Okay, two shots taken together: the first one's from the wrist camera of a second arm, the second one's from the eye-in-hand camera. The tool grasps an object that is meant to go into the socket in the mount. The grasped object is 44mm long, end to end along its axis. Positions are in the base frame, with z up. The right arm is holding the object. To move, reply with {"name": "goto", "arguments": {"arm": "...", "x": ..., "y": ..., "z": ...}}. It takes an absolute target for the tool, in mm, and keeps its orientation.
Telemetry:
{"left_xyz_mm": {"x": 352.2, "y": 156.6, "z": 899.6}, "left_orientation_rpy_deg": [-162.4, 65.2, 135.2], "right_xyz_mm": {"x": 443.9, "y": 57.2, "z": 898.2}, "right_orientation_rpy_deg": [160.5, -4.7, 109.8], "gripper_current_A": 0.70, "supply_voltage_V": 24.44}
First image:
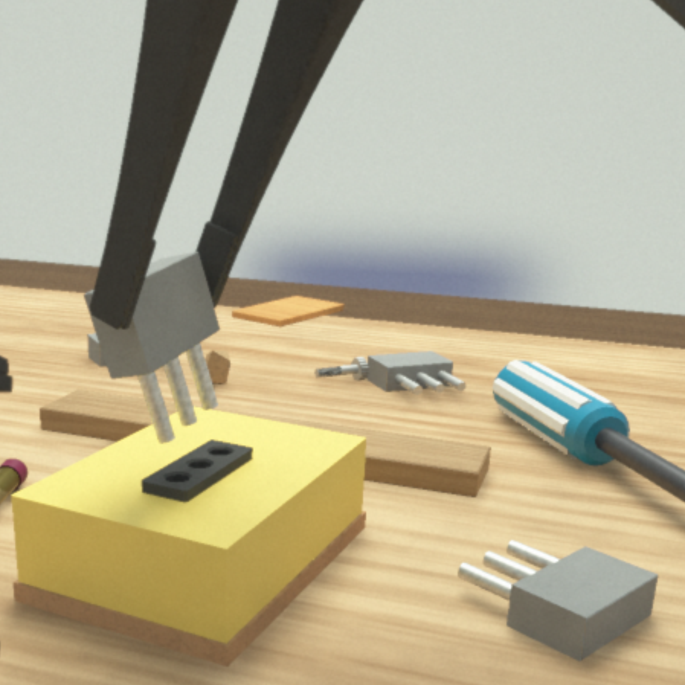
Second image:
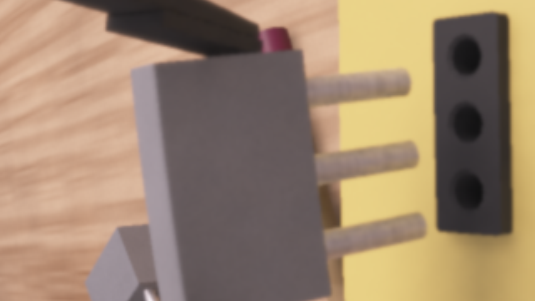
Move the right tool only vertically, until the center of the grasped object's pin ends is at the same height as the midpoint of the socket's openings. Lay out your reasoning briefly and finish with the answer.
Now at {"x": 443.9, "y": 57.2, "z": 898.2}
Move by {"x": 0.0, "y": 0.0, "z": -13.8}
x: 443.9 + 0.0 = 443.9
y: 57.2 + 0.0 = 57.2
z: 898.2 - 13.8 = 884.4
=> {"name": "goto", "arguments": {"arm": "right", "x": 443.9, "y": 57.2, "z": 884.4}}
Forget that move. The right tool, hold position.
{"name": "goto", "arguments": {"arm": "right", "x": 443.9, "y": 57.2, "z": 898.2}}
